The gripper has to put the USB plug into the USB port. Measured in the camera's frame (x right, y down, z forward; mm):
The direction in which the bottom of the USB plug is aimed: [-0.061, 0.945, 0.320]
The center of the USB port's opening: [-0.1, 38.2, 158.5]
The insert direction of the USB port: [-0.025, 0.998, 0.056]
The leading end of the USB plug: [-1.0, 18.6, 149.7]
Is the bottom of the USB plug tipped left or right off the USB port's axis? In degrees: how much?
2° left
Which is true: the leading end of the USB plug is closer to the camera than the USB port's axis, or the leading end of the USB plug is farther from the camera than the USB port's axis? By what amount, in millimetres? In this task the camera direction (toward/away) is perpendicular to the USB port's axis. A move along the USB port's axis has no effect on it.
7.7 mm closer
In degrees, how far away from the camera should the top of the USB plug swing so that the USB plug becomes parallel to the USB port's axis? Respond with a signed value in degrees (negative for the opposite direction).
+15
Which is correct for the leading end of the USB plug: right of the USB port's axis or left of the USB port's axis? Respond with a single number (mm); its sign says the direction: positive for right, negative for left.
-1.3
